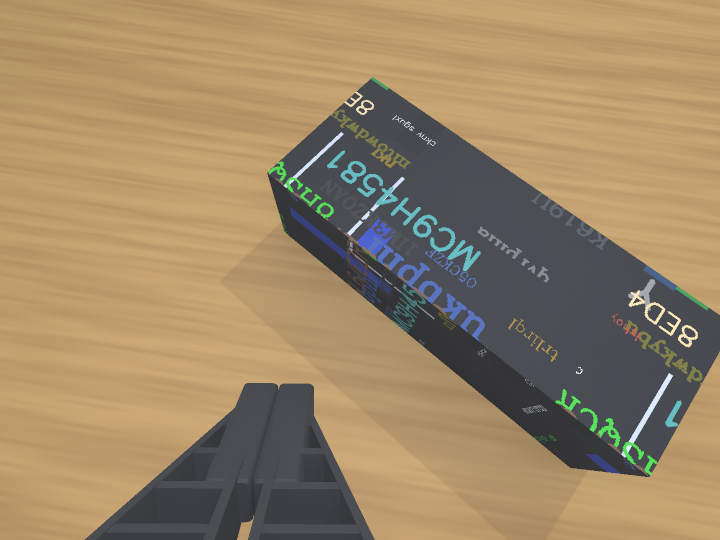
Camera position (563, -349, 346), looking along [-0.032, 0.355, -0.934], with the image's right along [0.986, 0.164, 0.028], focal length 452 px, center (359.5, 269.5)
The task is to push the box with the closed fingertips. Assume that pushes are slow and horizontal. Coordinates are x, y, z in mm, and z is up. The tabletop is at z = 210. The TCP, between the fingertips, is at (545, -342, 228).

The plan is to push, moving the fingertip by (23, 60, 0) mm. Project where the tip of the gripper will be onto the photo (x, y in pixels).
(403, 204)

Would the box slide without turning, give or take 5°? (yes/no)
no

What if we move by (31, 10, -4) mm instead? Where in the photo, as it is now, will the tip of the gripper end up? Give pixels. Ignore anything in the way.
(405, 383)
